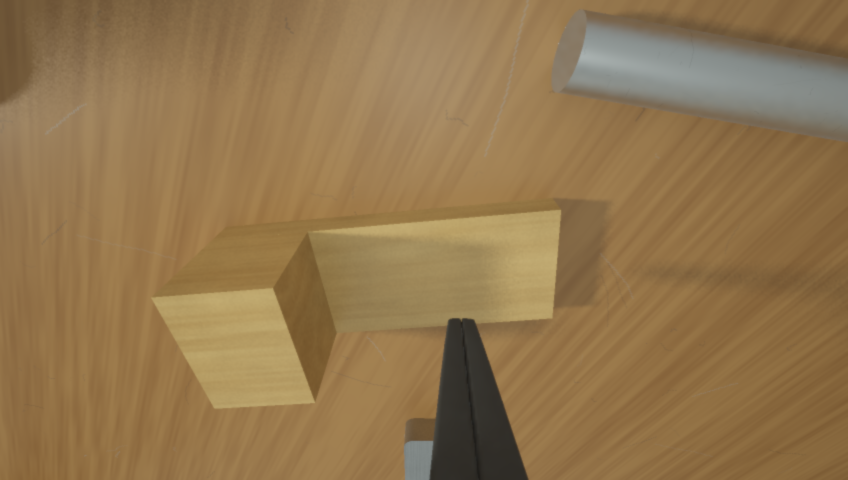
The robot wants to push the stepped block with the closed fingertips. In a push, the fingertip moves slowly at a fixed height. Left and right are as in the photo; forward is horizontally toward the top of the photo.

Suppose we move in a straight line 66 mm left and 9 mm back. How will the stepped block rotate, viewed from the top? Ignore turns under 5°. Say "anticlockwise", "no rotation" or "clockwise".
no rotation
